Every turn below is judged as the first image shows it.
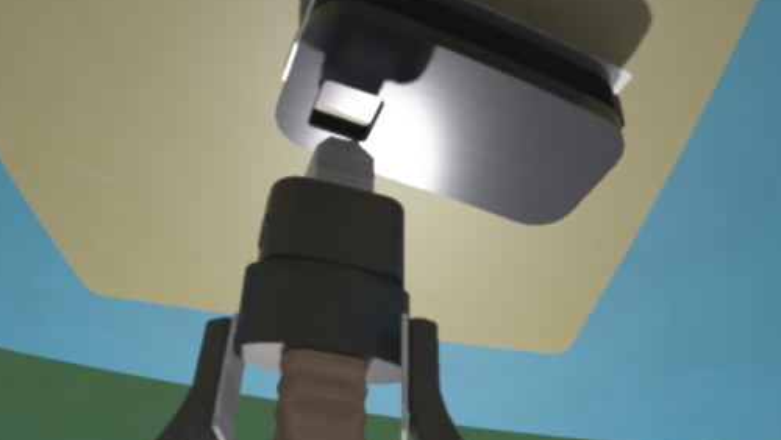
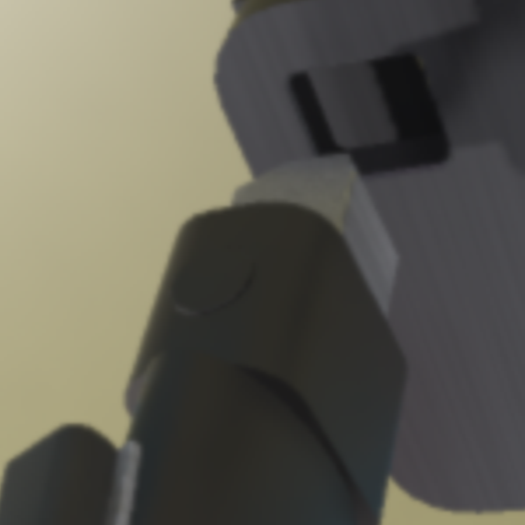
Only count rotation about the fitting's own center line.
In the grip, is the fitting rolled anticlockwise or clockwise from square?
Clockwise
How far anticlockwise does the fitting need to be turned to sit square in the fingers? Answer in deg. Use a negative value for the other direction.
21
